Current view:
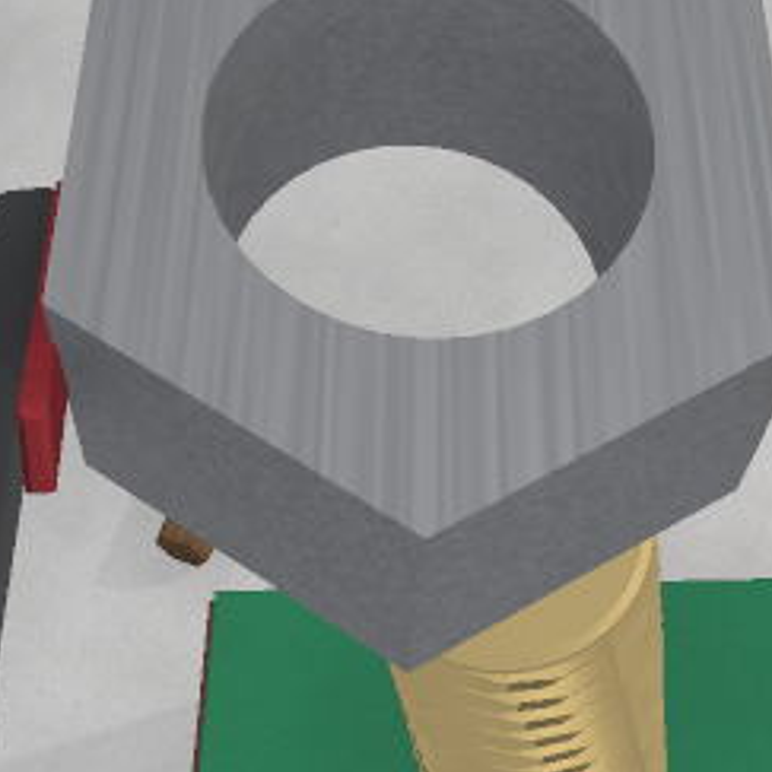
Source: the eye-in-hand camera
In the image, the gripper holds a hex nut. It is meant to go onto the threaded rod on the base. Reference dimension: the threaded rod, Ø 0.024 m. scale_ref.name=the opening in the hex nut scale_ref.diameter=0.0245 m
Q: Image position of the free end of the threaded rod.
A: (501, 516)
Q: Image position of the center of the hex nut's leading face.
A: (411, 308)
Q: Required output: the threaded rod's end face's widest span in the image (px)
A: 283 px
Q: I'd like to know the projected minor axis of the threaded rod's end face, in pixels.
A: 267 px
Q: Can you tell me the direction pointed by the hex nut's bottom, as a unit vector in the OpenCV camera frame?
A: [-0.01, 0.64, 0.77]
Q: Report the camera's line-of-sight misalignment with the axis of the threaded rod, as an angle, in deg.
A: 26°
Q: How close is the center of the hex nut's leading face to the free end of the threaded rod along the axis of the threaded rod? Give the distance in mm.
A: 31.7 mm
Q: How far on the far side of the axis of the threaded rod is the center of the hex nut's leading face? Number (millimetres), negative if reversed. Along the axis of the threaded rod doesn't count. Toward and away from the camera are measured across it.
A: -1.0
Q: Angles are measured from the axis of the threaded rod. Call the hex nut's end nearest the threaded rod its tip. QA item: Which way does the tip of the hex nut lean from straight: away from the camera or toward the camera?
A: The tip leans 7° away from the camera.
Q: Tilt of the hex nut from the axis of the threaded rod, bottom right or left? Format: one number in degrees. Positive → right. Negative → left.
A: -8
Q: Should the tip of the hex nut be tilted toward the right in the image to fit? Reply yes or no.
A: yes
